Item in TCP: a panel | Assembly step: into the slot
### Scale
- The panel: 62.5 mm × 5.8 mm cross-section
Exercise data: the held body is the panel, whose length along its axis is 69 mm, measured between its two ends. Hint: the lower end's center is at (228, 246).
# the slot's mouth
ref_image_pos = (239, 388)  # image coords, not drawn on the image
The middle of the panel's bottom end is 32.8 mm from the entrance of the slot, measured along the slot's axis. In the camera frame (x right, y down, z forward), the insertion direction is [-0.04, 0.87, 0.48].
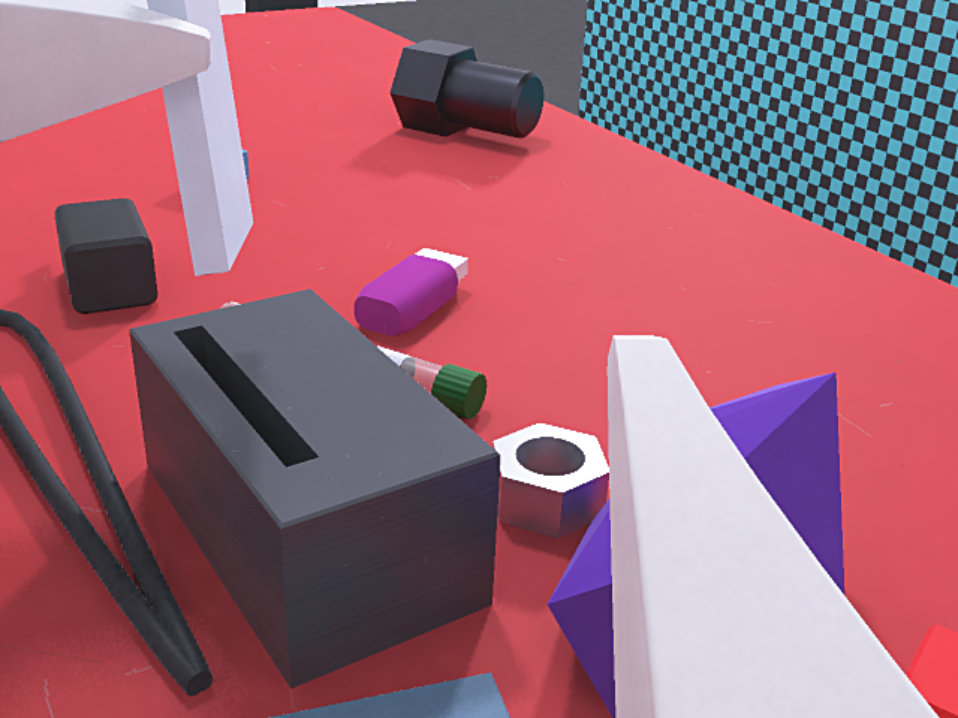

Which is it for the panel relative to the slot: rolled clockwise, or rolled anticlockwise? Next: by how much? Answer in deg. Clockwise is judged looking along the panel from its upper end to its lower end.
Clockwise, 25 degrees

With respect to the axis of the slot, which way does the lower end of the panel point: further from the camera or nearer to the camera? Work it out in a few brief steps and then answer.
If it were straight, the panel would be seen about 67° from end-on
It's seen about 82° from end-on
Its upper end leans 82 - 67 = 15° further from the camera, so its lower end points nearer to the camera
=> Nearer

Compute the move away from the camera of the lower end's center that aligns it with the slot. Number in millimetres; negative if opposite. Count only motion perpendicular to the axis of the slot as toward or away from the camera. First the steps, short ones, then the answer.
Lower end at (228, 246), slot at (239, 388)
Gap along the axis ≈ 32.8 mm
Pushed straight in, it lands at (239, 388)
Its miss has a component of 0.1 px further from the camera
Scale that way ≈ 2.35 px/mm
Offset = 0.1 / 2.35 = 0.0 mm
=> 0.0

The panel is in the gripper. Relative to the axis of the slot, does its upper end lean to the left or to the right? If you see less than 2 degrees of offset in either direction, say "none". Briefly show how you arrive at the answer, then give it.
Lower end at (228, 246)
30 mm back along its center line: (202, 91)
If it were straight, that would be at (216, 96)
The difference has a component of 13.3 px to the left
At about 5.46 px/mm, that's 13.3 / 5.46 = 2.4 mm
Its upper end leans asin(2.4 / 30) = 5° that way, so its lower end points to the right
=> Left
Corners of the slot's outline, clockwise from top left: (173, 331), (202, 325), (319, 457), (285, 467)
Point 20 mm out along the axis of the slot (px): (232, 304)
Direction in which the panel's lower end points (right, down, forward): [0.10, 0.96, 0.27]
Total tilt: 15 degrees
